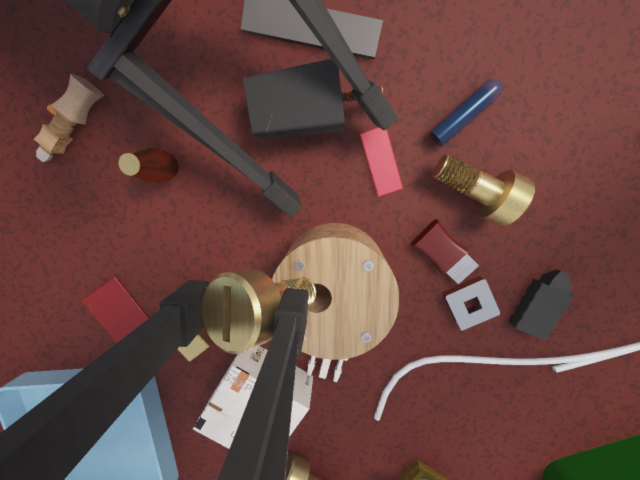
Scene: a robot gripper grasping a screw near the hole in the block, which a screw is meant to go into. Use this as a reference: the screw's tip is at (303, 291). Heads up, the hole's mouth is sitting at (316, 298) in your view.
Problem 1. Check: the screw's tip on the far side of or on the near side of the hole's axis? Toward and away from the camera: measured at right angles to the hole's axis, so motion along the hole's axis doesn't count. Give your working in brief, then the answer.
Tip at (303, 291), hole at (316, 298)
Gap along the axis ≈ 6.1 mm
Pushed straight in, it lands at (304, 287)
Its miss has a component of 7.7 px to the near side
Scale that way ≈ 1.78 px/mm
Offset = 7.7 / 1.78 = 4.3 mm
=> near side

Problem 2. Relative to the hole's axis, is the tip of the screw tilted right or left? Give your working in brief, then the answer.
Tip at (303, 291)
50 mm back along its center line: (228, 313)
If it were straight, that would be at (288, 343)
The difference has a component of 66.9 px left
At about 2.77 px/mm, that's 66.9 / 2.77 = 24.2 mm
Its rear end leans asin(24.2 / 50) = 29° that way, so its tip points right
=> right

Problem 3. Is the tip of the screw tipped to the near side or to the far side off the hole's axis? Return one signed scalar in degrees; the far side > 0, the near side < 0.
4

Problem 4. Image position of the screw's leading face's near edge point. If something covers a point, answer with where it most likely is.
(306, 278)

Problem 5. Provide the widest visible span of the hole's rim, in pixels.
32

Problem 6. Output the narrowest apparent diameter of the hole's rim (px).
29

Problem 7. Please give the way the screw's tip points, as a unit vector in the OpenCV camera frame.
[0.50, -0.03, 0.87]

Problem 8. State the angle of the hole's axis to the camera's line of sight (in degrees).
22
